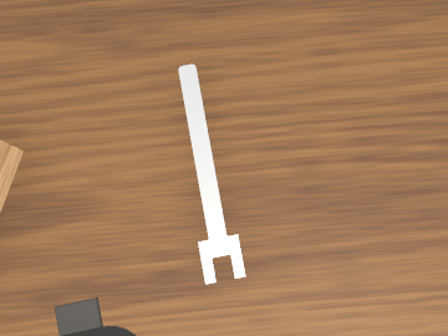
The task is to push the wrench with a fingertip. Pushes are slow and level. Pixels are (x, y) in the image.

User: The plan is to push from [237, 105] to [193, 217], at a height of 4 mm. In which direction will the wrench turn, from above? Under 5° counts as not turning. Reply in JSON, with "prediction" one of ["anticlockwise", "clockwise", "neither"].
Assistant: {"prediction": "neither"}
